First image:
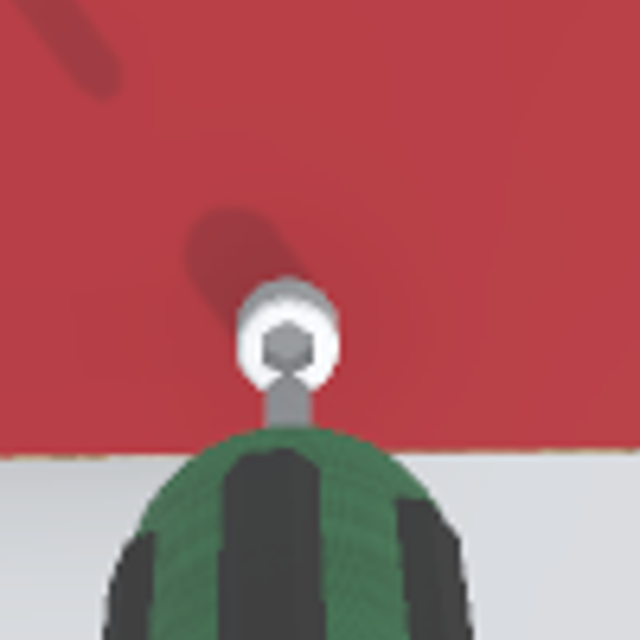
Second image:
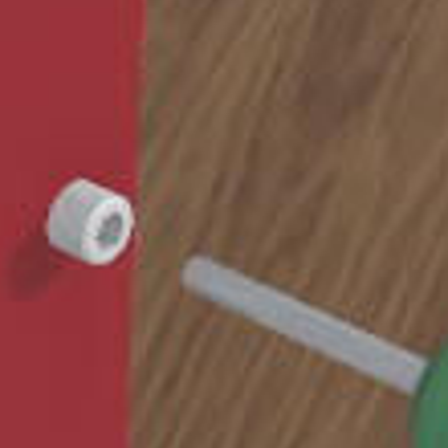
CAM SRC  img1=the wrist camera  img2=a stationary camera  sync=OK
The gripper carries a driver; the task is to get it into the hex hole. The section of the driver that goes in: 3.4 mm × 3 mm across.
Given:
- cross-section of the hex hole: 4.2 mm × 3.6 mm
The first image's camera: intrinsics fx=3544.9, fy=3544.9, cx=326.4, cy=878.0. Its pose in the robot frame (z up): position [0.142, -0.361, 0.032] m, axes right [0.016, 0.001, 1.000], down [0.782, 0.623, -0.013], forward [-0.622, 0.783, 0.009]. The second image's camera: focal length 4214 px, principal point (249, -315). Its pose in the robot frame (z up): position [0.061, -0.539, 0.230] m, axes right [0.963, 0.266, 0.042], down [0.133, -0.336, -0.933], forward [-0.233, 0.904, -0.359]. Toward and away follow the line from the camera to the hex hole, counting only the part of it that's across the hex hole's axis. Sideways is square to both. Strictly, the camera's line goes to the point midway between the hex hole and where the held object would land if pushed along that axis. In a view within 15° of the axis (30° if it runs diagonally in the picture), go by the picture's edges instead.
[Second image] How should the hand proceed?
It's lined up and straight, so push it straight in.
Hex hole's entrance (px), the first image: (287, 349)
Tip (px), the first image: (288, 395)
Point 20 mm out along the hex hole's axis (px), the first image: (288, 439)
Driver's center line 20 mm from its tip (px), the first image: (290, 495)
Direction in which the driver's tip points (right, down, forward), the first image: [-0.02, -0.43, 0.90]
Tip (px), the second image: (191, 271)
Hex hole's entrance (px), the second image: (110, 232)
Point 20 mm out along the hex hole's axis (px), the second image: (264, 305)
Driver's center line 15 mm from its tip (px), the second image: (310, 326)
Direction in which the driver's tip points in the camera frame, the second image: [-0.75, -0.26, 0.61]
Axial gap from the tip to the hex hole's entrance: 11 mm
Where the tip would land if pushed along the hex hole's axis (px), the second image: (110, 232)
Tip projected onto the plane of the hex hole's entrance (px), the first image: (287, 348)

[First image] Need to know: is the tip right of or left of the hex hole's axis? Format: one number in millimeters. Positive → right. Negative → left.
0
